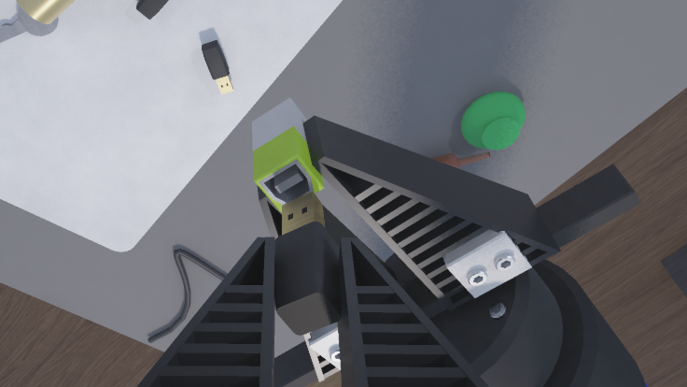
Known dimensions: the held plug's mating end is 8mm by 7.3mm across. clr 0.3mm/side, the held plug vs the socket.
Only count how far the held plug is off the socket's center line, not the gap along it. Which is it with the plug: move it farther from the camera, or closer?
Move it closer to the camera, 5.8 mm.

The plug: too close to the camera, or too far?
Too far

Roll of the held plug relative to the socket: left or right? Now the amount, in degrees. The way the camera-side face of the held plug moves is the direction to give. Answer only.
Right, 3°

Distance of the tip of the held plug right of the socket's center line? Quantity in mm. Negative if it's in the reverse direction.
3.0

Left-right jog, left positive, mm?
3.0 mm

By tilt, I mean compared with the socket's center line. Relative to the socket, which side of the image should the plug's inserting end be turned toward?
Left

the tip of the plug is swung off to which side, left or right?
right

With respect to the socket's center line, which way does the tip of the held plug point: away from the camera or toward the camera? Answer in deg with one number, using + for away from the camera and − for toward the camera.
-2

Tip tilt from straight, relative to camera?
2° toward the camera.

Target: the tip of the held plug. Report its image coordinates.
(305, 208)

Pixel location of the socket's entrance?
(289, 185)

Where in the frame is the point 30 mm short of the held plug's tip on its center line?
(308, 305)

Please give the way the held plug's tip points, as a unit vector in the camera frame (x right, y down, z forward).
[0.00, -0.65, 0.76]

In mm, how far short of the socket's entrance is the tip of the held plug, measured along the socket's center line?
1.5 mm

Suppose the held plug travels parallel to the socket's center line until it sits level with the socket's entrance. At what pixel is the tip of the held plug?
(304, 204)

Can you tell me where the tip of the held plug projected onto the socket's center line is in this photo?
(289, 189)
